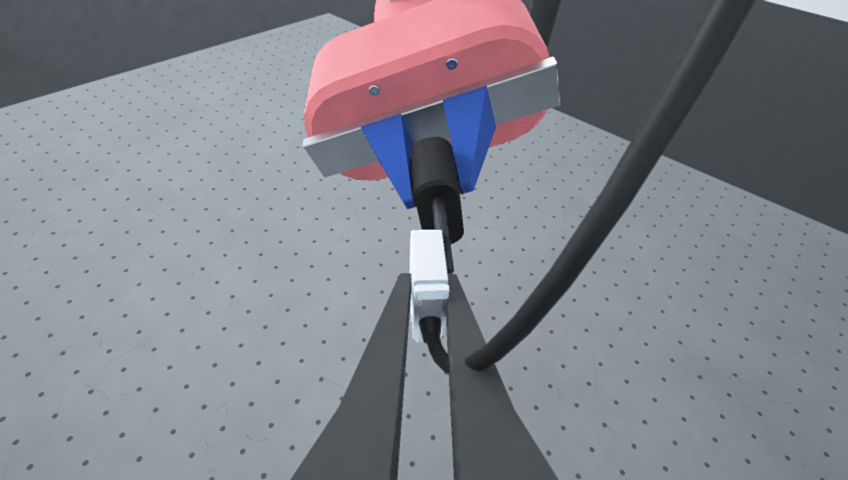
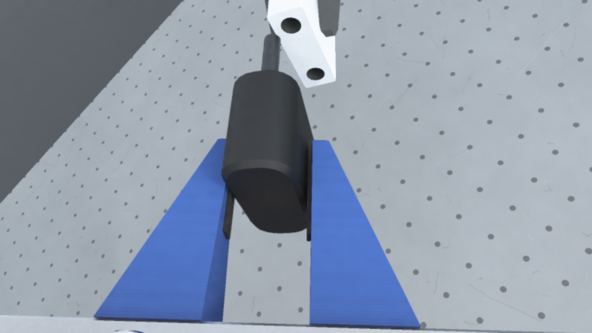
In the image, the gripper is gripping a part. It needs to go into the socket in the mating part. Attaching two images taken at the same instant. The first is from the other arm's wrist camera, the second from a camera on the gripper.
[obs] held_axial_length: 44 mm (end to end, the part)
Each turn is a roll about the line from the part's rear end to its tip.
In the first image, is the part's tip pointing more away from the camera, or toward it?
Toward

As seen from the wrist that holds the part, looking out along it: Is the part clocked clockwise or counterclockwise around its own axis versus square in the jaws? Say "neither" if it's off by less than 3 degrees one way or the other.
Counterclockwise
